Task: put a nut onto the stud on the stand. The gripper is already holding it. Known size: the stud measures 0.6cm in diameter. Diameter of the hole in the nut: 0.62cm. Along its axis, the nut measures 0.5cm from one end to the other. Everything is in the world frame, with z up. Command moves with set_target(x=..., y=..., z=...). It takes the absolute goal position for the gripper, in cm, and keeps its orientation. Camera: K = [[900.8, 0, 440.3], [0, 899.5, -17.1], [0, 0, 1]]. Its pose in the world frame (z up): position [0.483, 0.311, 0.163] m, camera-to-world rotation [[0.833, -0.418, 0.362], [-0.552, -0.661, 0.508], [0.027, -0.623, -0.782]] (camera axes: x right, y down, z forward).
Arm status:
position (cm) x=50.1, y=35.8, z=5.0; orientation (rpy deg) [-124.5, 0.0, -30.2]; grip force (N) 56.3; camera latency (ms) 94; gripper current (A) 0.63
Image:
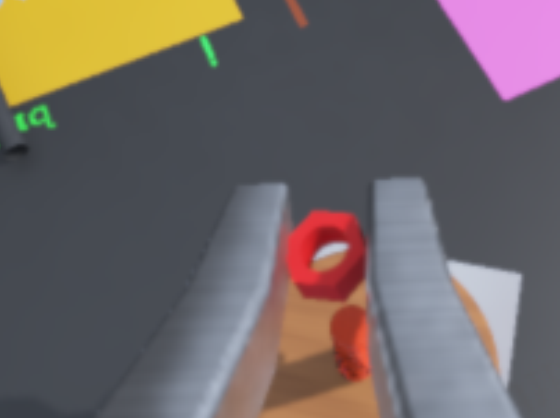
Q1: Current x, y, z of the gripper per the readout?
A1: x=50.1, y=35.8, z=5.0

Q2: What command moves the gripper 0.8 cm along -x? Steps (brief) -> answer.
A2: Now at x=50.1, y=35.8, z=5.0
Move by x=-0.8, y=0.0, z=0.0
x: 50.1 - 0.8 = 49.3
y: 35.8 + 0.0 = 35.8
z: 5.0 + 0.0 = 5.0
Final answer: set_target(x=49.3, y=35.8, z=5.0)
